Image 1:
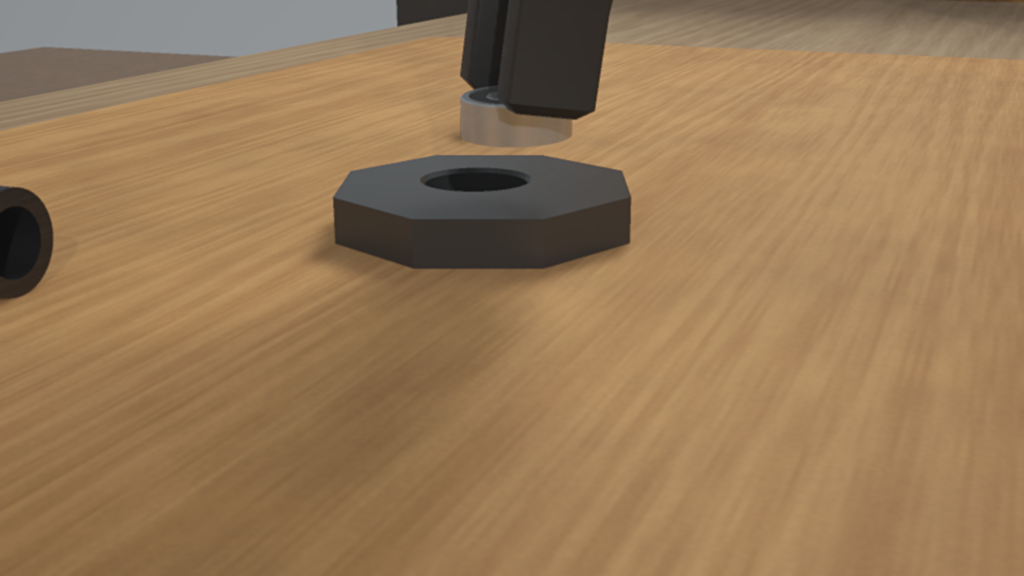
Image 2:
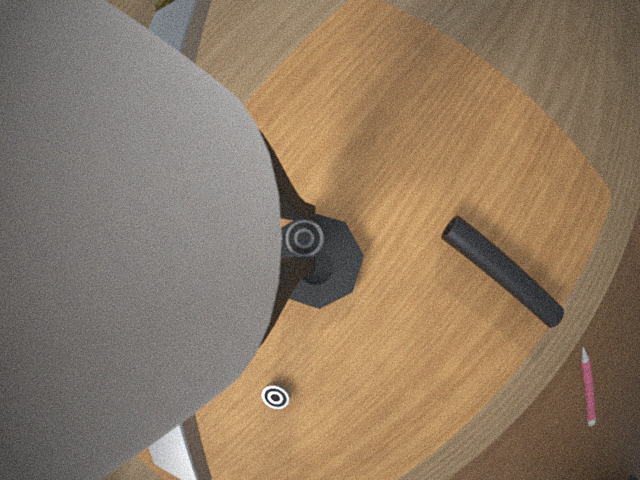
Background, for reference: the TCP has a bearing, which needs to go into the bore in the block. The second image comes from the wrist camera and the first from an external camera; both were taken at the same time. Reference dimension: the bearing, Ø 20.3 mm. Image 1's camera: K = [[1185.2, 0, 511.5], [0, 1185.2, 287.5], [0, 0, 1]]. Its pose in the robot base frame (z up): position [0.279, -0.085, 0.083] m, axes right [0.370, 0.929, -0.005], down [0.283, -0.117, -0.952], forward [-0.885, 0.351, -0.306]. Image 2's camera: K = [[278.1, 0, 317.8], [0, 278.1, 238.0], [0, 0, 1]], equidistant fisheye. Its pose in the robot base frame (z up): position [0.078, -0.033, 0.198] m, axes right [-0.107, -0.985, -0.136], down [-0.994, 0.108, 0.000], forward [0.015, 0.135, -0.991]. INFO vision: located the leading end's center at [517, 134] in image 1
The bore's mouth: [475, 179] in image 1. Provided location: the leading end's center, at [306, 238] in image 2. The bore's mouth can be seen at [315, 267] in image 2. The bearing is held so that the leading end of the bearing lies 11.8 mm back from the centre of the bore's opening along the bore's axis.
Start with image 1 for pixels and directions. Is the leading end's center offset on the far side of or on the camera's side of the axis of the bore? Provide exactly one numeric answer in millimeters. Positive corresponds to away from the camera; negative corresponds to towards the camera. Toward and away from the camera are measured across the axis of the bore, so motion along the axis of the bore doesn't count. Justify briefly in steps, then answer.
Leading end at [517, 134], bore at [475, 179]
Gap along the axis ≈ 11.8 mm
Pushed straight in, it lands at [517, 197]
Its miss has a component of 18.7 px towards the camera
Scale that way ≈ 1.18 px/mm
Offset = 18.7 / 1.18 = 15.8 mm
=> -15.8
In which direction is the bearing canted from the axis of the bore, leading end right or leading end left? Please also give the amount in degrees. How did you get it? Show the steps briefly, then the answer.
Leading end at [517, 134]
10 mm back along its center line: [515, 79]
If it were straight, that would be at [516, 79]
The difference has a component of 1.0 px left
At about 5.56 px/mm, that's 1.0 / 5.56 = 0.2 mm
Its back end leans asin(0.2 / 10) = 1° that way, so its leading end points right
=> right, 1 deg
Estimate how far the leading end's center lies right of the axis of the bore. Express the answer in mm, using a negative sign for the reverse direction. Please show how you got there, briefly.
Leading end at [517, 134], bore at [475, 179]
Gap along the axis ≈ 11.8 mm
Pushed straight in, it lands at [517, 197]
Its miss has a component of 41.1 px right
Scale that way ≈ 5.21 px/mm
Offset = 41.1 / 5.21 = 7.9 mm
=> 7.9
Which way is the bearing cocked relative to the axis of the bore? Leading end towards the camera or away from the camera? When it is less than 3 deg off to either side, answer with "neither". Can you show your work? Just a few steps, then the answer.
Leading end at [517, 134]
10 mm back along its center line: [515, 79]
If it were straight, that would be at [516, 79]
The difference has a component of 0.3 px towards the camera
At about 0.78 px/mm, that's 0.3 / 0.78 = 0.4 mm
Its back end leans asin(0.4 / 10) = 2° that way, so its leading end points away from the camera
=> neither
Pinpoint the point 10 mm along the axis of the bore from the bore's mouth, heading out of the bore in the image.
[475, 129]
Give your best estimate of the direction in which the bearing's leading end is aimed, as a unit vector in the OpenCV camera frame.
[0.02, 0.94, 0.34]
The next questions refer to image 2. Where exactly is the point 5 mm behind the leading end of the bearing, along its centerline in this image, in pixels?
[304, 238]
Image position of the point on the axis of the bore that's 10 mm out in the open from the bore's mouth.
[312, 269]
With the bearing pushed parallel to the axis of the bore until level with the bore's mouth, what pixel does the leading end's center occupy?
[309, 238]
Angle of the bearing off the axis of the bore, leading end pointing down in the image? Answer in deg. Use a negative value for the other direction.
2
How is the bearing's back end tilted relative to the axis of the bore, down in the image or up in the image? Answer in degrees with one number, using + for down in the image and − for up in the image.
-2
